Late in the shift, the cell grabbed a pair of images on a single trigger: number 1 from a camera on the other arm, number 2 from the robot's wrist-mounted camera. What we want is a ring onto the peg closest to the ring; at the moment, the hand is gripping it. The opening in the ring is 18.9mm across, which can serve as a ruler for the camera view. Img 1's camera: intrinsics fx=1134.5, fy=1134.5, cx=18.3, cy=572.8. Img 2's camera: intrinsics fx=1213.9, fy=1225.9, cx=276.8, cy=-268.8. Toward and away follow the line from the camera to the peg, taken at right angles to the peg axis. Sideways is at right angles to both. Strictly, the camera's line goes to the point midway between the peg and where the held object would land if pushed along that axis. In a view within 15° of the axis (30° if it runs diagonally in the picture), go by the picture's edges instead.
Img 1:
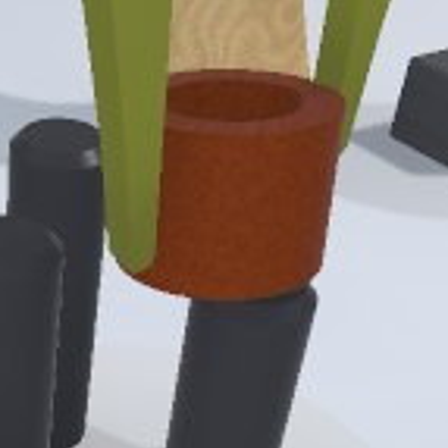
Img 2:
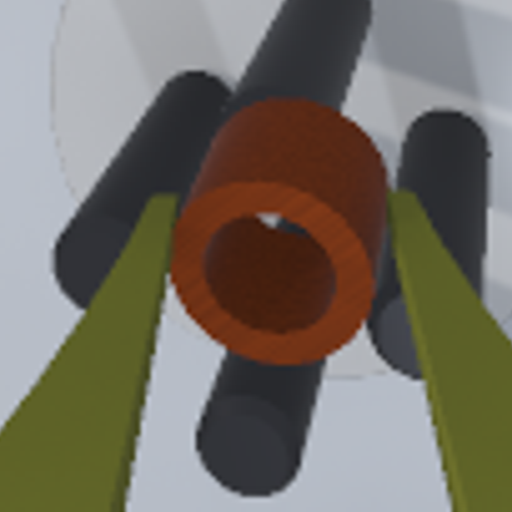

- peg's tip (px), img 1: [257, 279]
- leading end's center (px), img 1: [217, 257]
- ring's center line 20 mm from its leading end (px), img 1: [230, 110]
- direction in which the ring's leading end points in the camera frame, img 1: [0.02, 0.78, 0.62]
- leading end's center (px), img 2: [297, 181]
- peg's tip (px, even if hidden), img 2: [268, 146]
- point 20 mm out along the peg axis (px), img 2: [240, 211]
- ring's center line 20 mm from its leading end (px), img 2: [271, 267]
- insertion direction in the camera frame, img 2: [0.19, -0.12, 0.97]
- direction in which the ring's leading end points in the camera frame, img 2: [0.20, -0.25, 0.95]
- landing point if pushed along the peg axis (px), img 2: [301, 171]
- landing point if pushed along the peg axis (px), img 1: [213, 277]
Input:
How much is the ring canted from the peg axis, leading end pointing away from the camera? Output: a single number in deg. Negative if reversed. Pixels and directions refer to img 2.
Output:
-6.9
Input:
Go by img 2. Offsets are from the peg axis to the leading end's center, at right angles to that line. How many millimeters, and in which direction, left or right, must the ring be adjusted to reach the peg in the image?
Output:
6 mm, left
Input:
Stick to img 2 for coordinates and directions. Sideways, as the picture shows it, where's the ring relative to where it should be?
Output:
Too far right
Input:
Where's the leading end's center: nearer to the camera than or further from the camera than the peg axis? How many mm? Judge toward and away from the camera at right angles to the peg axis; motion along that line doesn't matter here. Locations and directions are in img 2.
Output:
further, 1 mm
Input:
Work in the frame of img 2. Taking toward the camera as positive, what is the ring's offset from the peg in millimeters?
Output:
-1 mm
